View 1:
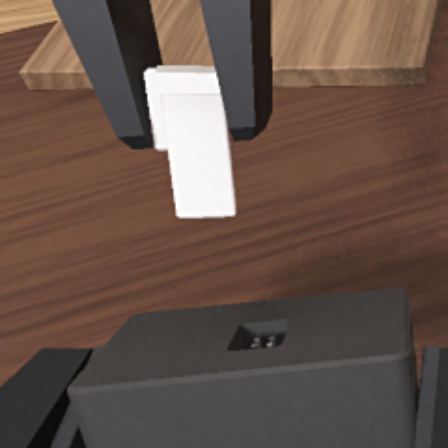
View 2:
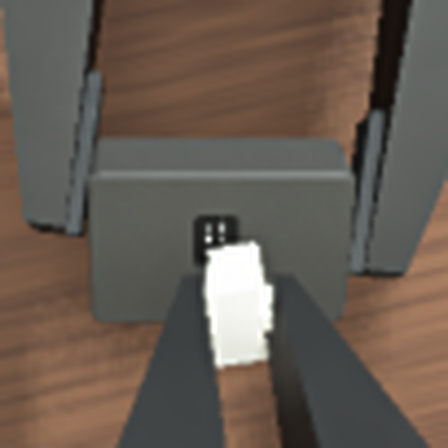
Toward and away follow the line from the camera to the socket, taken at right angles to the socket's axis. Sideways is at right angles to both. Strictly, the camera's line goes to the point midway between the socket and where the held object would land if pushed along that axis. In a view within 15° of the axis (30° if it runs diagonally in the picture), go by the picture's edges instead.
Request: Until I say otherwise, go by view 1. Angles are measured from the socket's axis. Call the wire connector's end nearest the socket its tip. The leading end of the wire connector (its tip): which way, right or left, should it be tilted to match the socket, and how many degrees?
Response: Right, 6°

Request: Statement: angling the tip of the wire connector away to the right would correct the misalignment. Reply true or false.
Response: true

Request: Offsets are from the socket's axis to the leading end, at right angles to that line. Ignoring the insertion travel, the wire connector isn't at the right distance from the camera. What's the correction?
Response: Move it farther from the camera.

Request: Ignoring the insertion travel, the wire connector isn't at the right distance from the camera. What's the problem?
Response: It's too close to the camera.

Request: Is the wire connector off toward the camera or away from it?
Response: toward

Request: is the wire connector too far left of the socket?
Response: yes

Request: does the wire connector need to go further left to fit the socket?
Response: no
